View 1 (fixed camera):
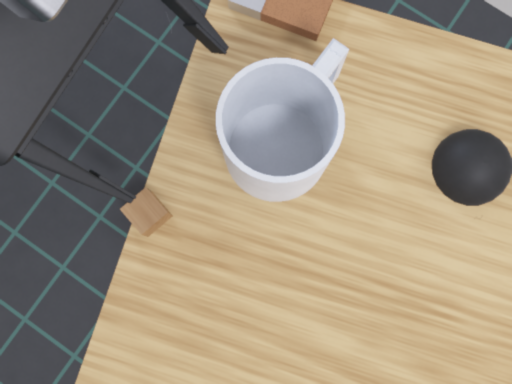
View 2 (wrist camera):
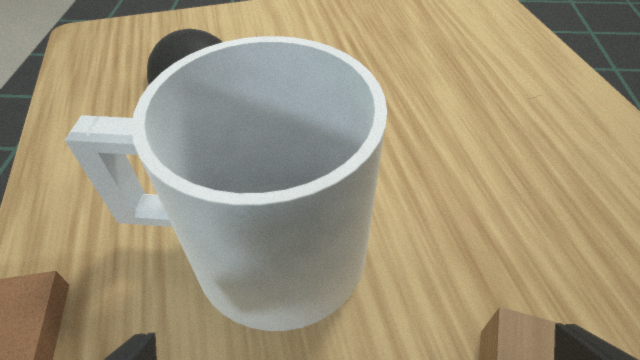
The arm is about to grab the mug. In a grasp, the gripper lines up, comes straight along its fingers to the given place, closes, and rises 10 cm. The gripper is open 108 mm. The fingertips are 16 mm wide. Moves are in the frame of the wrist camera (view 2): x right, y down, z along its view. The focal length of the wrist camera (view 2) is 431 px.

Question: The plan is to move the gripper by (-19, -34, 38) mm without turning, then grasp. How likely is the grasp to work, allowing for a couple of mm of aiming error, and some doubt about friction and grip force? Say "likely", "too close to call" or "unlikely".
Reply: likely
